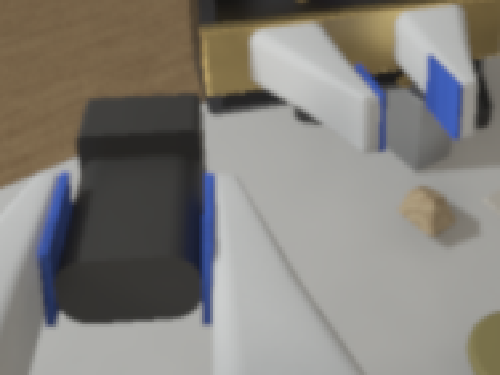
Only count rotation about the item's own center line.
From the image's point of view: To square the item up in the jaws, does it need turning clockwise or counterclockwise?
Clockwise
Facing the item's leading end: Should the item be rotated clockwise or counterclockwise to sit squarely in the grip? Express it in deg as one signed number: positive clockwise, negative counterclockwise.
-4.3
